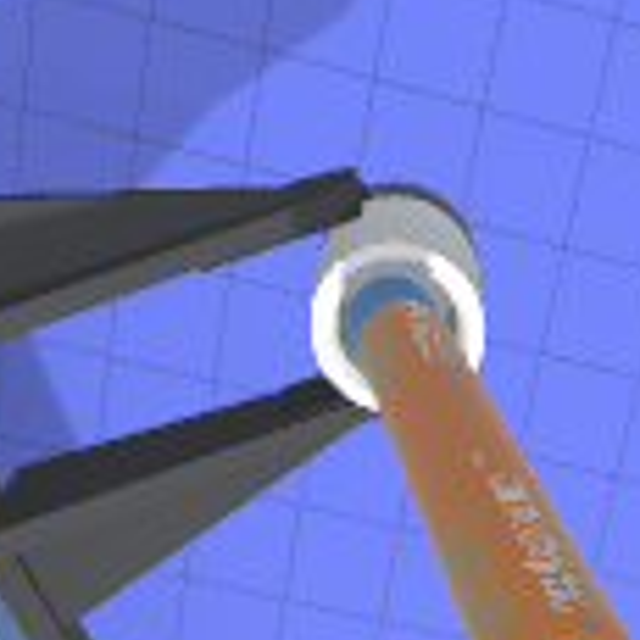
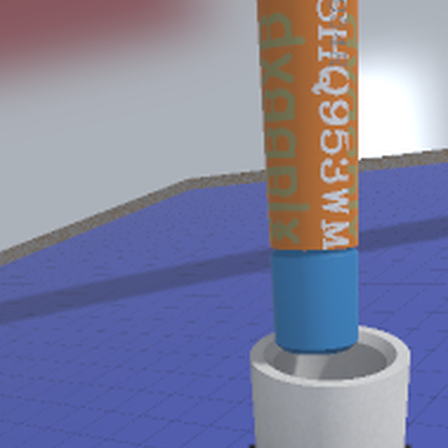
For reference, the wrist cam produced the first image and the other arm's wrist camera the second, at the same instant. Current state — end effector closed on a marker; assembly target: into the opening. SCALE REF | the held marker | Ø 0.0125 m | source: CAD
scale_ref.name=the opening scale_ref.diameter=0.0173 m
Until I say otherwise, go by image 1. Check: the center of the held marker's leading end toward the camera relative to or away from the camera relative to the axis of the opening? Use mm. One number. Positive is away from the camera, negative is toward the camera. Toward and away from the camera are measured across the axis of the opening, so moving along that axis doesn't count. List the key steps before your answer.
Image 1: leading end at (392, 319), opening at (397, 330)
Image 2: leading end at (316, 346), opening at (330, 352)
Let g be the gap along the axis, d the offset away from image 1's camera, and s the offset to the right in image 1
s ≈ -0.8 mm
In image 1 it looks -1.4 mm out along the axis: 0.32 g + 0.95 d = -1.4
In image 2 it looks 0.9 mm out along the axis: 0.92 g - 0.15 d + 0.35 s = 0.9
Solving: g = 1.0 mm, d = -1.8 mm
Answer: -1.8
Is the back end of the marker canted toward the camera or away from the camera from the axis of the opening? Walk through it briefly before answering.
Leading end at (392, 319)
50 mm back along its center line: (446, 432)
If it were straight, that would be at (388, 464)
The difference has a component of 32.5 px toward the camera
At about 8.34 px/mm, that's 32.5 / 8.34 = 3.9 mm
Its back end leans asin(3.9 / 50) = 4° that way, so its leading end points away from the camera
Answer: toward
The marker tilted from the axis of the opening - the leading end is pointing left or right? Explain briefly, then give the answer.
Leading end at (392, 319)
50 mm back along its center line: (446, 432)
If it were straight, that would be at (388, 464)
The difference has a component of 57.6 px right
At about 8.89 px/mm, that's 57.6 / 8.89 = 6.5 mm
Its back end leans asin(6.5 / 50) = 7° that way, so its leading end points left
Answer: left
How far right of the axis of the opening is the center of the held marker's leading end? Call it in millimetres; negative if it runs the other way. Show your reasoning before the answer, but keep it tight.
Leading end at (392, 319), opening at (397, 330)
Gap along the axis ≈ 0.9 mm
Pushed straight in, it lands at (392, 317)
Its miss has a component of 6.0 px left
Scale that way ≈ 7.28 px/mm
Offset = 6.0 / 7.28 = 0.8 mm
Answer: -0.8
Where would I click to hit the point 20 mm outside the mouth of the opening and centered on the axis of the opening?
(396, 382)
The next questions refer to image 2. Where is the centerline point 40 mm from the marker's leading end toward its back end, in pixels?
(307, 27)
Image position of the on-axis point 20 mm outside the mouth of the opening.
(330, 211)
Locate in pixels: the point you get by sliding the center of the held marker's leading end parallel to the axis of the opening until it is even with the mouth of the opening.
(316, 352)
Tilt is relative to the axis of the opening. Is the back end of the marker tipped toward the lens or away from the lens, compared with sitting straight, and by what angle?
Away from the lens, 9°
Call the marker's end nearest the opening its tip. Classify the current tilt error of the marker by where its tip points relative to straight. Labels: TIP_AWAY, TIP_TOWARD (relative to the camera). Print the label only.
TIP_TOWARD
